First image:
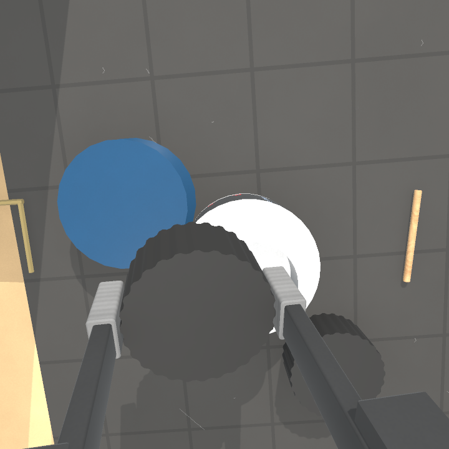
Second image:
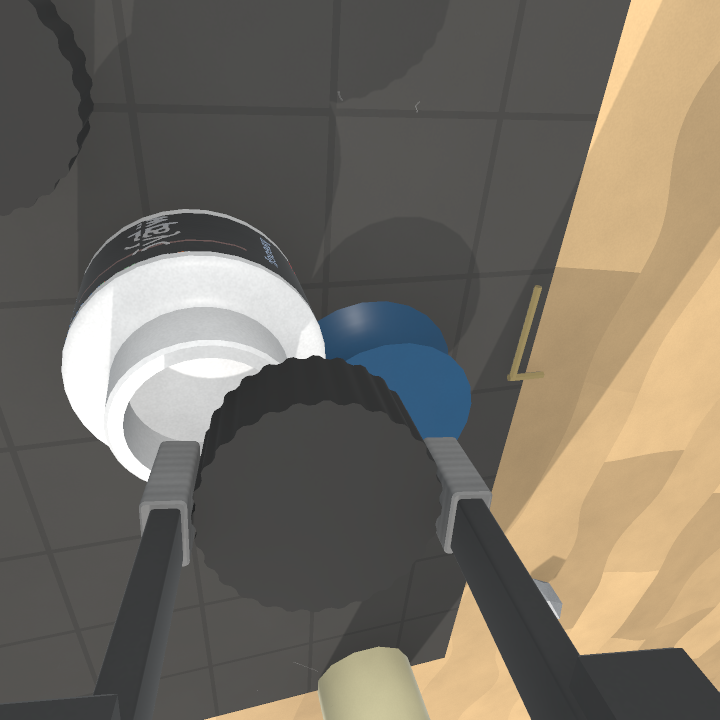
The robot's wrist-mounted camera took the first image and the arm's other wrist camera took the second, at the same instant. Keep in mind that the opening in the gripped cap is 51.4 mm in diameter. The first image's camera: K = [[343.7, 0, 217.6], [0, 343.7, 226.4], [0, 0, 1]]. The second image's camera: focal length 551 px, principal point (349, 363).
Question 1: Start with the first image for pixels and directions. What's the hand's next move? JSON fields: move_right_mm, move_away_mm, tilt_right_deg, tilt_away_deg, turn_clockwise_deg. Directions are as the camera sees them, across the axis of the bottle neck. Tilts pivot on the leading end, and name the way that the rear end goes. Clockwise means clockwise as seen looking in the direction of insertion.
{"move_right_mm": 25.6, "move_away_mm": 5.6, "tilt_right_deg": -8, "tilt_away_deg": -12, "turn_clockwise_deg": 0}
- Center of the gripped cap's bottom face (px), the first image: (194, 283)
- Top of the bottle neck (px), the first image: (253, 286)
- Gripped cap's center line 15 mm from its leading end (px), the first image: (197, 303)
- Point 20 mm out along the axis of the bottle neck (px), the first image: (257, 303)
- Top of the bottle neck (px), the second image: (208, 424)
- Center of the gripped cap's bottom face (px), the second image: (311, 453)
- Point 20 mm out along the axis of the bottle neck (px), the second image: (213, 479)
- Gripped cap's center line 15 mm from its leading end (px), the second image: (316, 486)
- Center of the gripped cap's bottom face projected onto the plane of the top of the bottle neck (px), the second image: (304, 431)
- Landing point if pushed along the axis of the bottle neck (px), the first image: (195, 276)

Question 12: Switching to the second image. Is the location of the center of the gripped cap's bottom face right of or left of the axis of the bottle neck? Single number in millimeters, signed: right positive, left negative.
24.2

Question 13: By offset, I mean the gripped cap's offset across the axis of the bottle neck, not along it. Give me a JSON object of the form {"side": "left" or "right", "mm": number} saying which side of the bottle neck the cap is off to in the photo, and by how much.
{"side": "right", "mm": 24.2}
